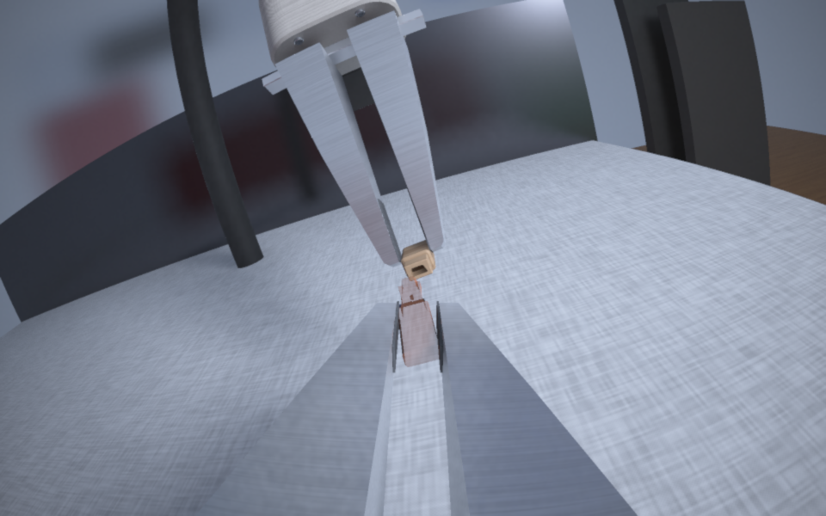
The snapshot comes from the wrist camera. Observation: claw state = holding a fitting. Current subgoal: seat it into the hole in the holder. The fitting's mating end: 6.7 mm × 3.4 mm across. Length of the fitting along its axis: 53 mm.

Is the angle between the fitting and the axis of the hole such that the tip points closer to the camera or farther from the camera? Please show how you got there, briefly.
If it were straight, the fitting would be seen about 22° from end-on
It's seen about 24° from end-on
Its rear end leans 24 - 22 = 2° farther from the camera, so its tip points closer to the camera
So: Closer
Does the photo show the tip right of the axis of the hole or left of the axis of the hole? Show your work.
Tip at (408, 281), hole at (418, 270)
Gap along the axis ≈ 8.1 mm
Pushed straight in, it lands at (409, 273)
Its miss has a component of 9.3 px left
Scale that way ≈ 2.41 px/mm
Offset = 9.3 / 2.41 = 3.9 mm
So: Left
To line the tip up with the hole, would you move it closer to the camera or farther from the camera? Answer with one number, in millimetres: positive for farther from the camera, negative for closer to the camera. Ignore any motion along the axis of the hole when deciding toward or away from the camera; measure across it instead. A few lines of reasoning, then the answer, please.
Tip at (408, 281), hole at (418, 270)
Gap along the axis ≈ 8.1 mm
Pushed straight in, it lands at (409, 273)
Its miss has a component of 3.7 px farther from the camera
Scale that way ≈ 2.26 px/mm
Offset = 3.7 / 2.26 = 1.6 mm
So: -1.6
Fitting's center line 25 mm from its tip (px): (413, 310)
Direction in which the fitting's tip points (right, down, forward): [-0.08, -0.36, 0.93]
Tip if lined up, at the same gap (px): (418, 277)
